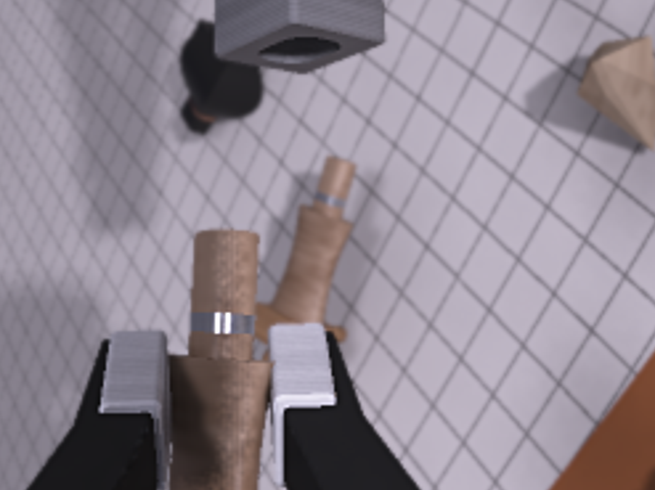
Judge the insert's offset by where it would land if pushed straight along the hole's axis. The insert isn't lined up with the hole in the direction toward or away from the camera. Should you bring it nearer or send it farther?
Nearer
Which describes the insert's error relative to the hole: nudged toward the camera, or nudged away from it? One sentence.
It's nudged away from the camera.
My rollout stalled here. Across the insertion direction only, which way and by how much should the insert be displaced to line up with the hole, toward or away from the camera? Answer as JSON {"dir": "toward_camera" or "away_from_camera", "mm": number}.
{"dir": "toward_camera", "mm": 8.0}
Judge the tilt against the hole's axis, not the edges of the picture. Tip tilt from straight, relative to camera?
3° toward the camera.
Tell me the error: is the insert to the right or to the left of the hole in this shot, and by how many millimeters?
To the left, 10.0 millimeters
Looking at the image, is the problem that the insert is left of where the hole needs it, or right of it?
It's left of it.
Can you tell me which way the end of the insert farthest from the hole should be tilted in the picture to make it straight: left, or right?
Right
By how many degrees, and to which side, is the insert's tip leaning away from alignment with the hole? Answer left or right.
3 degrees, right
